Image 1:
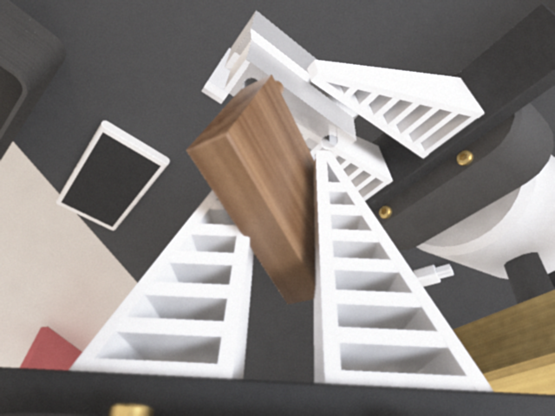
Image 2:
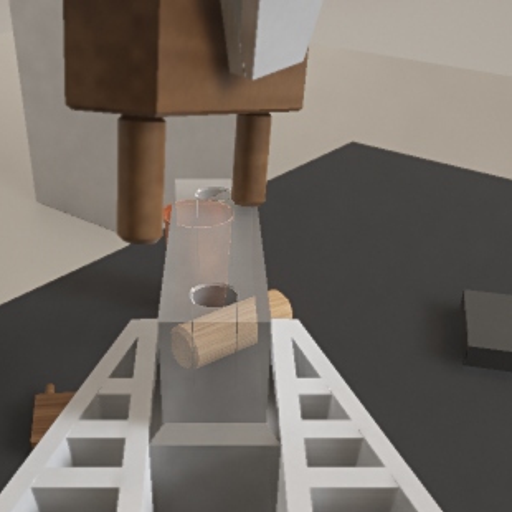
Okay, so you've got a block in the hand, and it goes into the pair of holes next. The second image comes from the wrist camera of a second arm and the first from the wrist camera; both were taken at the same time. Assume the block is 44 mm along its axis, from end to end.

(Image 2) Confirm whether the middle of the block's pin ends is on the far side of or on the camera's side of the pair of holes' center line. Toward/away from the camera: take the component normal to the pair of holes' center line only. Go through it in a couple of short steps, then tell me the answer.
Image 2: leading end at (201, 220), pair of holes at (214, 237)
Image 1: leading end at (299, 133), pair of holes at (292, 115)
Let g be the gap along the axis, d the offset away from image 2's camera, and s the offset to the right in image 2
s ≈ -1.4 mm
In image 2 it looks 1.8 mm out along the axis: 0.91 g + 0.41 d = 1.8
In image 1 it looks 2.0 mm across the axis (right is positive): -0.82 d + 0.57 s = 2.0
Solving: g = 3.5 mm, d = -3.4 mm
Answer: camera's side
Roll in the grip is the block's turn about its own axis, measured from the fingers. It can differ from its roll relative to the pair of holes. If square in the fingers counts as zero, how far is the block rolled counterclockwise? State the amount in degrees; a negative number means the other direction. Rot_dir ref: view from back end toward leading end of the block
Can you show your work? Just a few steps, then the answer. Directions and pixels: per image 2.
Across its leading end, its midline runs from (184, 217) to (218, 222)
Square in the fingers, that would run from (190, 216) to (212, 223)
So it's rolled about 29° counterclockwise
Answer: +29
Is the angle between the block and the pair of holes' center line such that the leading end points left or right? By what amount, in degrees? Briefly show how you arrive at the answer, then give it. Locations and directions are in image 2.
Leading end at (201, 220)
20 mm back along its center line: (212, 8)
If it were straight, that would be at (199, 10)
The difference has a component of 13.3 px right
At about 10.74 px/mm, that's 13.3 / 10.74 = 1.2 mm
Its back end leans asin(1.2 / 20) = 3° that way, so its leading end points left
Answer: left, 3°
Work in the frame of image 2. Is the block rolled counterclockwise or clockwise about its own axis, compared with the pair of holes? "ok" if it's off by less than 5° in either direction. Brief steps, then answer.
Across its leading end, its midline runs from (184, 217) to (218, 222)
Matched to the pair of holes, that would run from (182, 219) to (220, 221)
So it's rolled about 24° clockwise
Answer: clockwise
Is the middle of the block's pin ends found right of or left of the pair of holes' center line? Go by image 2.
left
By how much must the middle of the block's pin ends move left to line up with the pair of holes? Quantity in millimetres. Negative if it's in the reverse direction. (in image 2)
-1.4
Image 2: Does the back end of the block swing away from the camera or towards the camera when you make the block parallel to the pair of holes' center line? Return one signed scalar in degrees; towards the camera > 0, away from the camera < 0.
+13
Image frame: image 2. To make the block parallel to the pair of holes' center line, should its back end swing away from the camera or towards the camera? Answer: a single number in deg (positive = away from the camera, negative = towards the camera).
-13
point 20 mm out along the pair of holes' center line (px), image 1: (289, 161)
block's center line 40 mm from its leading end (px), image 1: (266, 219)
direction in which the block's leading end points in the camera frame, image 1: [0.20, -0.56, 0.80]
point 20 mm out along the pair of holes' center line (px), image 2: (214, 44)
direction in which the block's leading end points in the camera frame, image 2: [-0.06, 0.91, 0.40]
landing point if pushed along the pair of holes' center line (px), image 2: (201, 250)
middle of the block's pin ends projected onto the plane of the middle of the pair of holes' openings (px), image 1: (299, 126)
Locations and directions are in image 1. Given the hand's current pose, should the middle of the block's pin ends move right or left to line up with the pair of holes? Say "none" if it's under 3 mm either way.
none
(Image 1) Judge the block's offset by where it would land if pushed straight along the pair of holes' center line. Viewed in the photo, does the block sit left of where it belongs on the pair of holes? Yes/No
No
